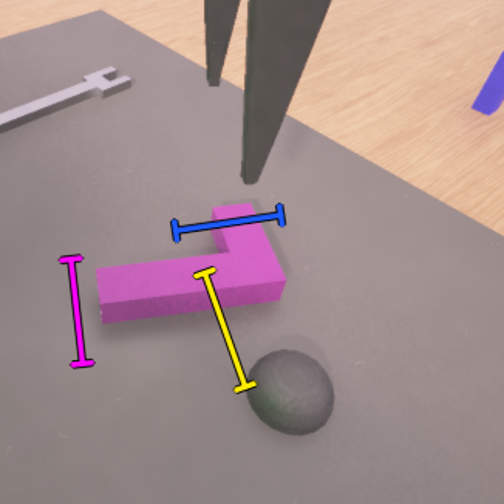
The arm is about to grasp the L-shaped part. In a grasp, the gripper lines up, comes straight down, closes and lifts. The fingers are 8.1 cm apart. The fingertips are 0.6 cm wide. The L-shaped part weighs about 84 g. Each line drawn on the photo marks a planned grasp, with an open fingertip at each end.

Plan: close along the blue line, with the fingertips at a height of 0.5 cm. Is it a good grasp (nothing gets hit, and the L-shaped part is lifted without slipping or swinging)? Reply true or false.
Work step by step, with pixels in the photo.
Open fingertips: [175, 230] and [280, 215]
Way in: clear.
The fingers overlap it by 1.6 cm from their tips.
Width at the pads: 2.7 cm
Once gripped, the pads press on it head-on.
Weight: about 84 g
Center of mass: [203, 270], 5.6 cm horizontally from the middle of where it's gripped
The pads can hold that.
Answer: true
